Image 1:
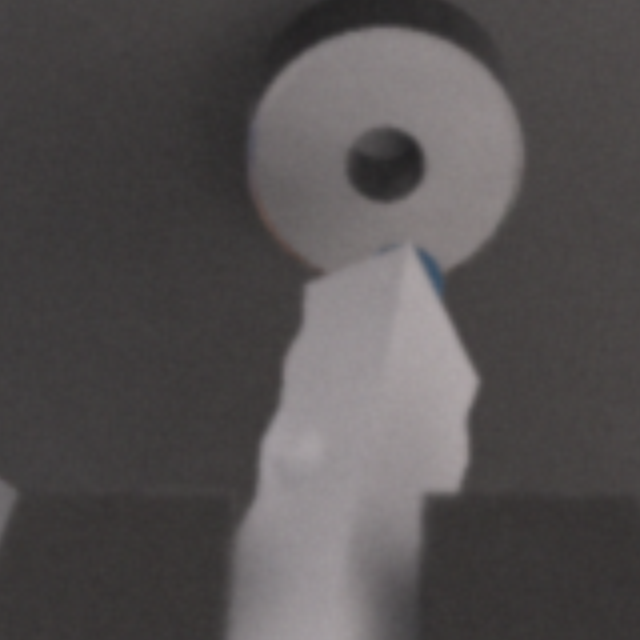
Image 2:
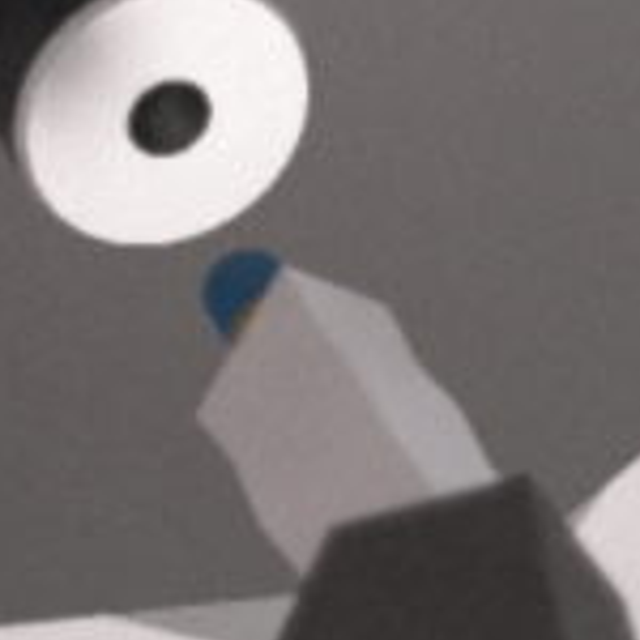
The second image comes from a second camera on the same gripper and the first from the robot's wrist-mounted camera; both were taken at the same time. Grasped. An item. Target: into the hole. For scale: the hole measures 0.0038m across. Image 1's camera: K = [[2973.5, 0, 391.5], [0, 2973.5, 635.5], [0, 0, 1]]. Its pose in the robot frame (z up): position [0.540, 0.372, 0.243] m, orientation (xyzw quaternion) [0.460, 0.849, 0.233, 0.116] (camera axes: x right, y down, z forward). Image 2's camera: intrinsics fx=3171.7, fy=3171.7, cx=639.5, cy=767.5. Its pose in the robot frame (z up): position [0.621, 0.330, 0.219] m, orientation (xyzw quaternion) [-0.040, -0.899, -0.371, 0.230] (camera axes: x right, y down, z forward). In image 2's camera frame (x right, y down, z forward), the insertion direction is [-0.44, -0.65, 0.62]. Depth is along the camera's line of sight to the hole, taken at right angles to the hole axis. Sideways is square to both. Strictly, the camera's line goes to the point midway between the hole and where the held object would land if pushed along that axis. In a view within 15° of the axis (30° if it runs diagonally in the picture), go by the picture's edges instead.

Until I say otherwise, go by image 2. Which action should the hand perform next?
Swing the item's back end 6° away from the viewer, pivoting on its tip. Shift the item 1.3 mm to the right and 0.8 mm toward the viewer. Then slide it straight in.
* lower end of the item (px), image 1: (403, 280)
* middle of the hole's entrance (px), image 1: (385, 165)
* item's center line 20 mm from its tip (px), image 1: (361, 486)
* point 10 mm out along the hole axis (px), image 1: (389, 248)
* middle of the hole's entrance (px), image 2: (169, 118)
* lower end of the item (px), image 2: (243, 286)
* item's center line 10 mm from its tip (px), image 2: (329, 419)
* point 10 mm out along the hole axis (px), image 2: (259, 252)
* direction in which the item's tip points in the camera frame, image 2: [-0.41, -0.60, 0.69]
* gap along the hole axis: 10.3 mm
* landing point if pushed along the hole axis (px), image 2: (151, 148)
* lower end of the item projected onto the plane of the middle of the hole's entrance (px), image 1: (399, 192)
